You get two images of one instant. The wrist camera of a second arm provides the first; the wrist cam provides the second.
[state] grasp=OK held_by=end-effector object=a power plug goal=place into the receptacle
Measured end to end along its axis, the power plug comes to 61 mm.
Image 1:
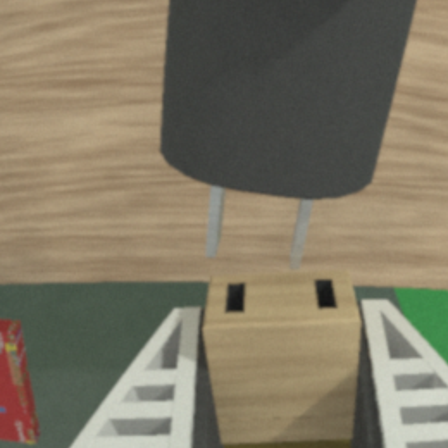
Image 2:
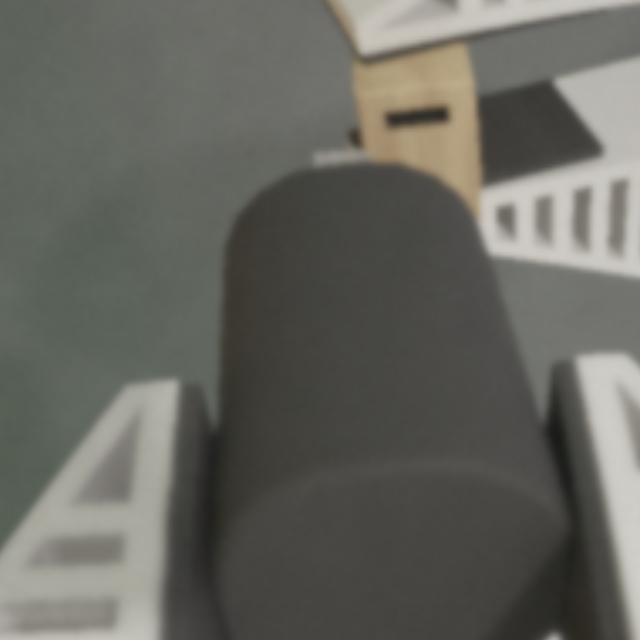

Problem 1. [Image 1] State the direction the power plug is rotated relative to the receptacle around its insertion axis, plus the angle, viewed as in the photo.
clockwise, 4°
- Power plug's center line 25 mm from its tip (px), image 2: [361, 324]
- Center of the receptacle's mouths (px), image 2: [422, 160]
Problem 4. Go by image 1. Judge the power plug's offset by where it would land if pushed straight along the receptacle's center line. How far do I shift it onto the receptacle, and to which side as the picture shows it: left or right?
3.5 mm to the right
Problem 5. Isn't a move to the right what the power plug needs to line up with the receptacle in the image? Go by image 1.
Yes
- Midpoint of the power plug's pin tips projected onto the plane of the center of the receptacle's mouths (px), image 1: [254, 261]
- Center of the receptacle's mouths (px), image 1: [280, 295]
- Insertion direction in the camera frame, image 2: [-0.03, -0.84, 0.55]
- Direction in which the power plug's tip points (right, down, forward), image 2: [-0.06, -0.72, 0.69]
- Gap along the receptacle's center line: 1.5 mm
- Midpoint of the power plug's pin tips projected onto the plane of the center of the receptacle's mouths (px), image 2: [345, 194]
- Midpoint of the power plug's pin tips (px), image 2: [345, 202]
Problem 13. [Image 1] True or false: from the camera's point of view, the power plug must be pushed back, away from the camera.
False
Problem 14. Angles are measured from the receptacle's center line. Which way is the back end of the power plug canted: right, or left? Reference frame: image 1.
It's canted right.
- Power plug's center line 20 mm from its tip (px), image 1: [271, 132]
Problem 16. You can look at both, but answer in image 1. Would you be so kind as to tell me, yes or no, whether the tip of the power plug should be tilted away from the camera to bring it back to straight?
No
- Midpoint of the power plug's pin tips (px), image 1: [254, 253]
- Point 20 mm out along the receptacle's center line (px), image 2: [437, 277]
